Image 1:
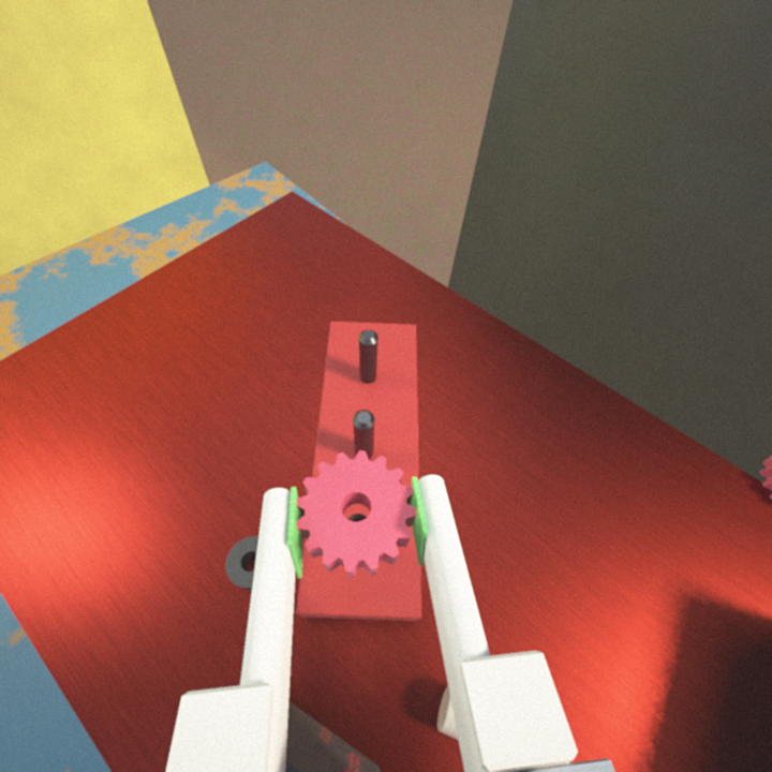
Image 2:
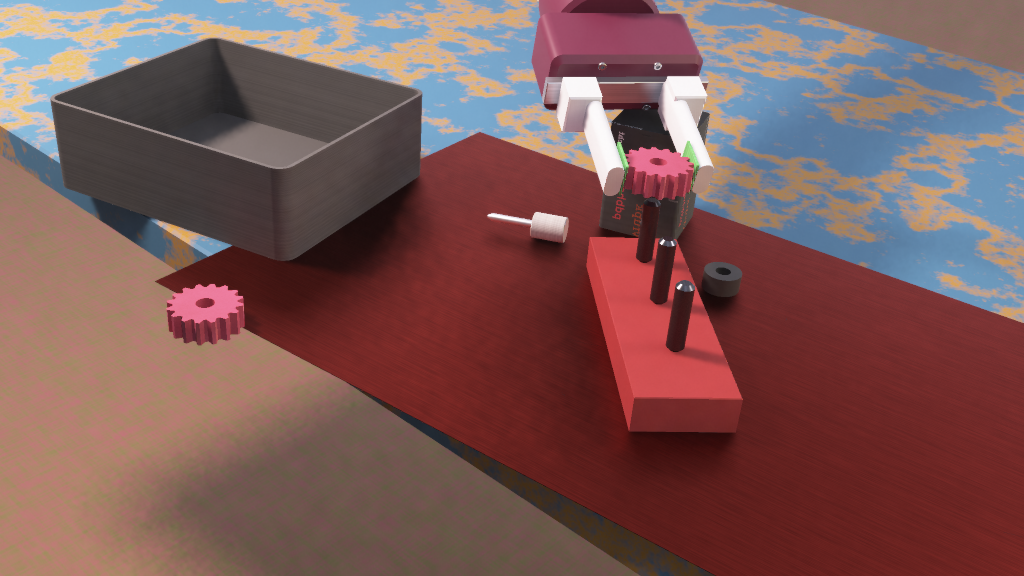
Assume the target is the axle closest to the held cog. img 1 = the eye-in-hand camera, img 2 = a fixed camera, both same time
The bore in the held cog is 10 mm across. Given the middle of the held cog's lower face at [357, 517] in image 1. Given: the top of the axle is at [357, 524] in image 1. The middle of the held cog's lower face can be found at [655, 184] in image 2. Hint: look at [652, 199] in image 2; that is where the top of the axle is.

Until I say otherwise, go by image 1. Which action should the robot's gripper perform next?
It's lined up and straight, so guide it straight on.
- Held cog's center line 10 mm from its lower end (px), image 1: [356, 509]
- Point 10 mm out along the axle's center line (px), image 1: [357, 517]
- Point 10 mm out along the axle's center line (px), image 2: [654, 183]
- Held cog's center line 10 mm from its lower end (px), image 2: [657, 167]
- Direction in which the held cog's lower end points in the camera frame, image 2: [-0.07, 0.86, 0.51]
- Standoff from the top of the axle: 10 mm
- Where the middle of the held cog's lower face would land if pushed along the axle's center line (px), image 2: [652, 199]
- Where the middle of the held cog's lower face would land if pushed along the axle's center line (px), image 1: [357, 524]
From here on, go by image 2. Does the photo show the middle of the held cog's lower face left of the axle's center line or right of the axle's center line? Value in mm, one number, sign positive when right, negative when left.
0
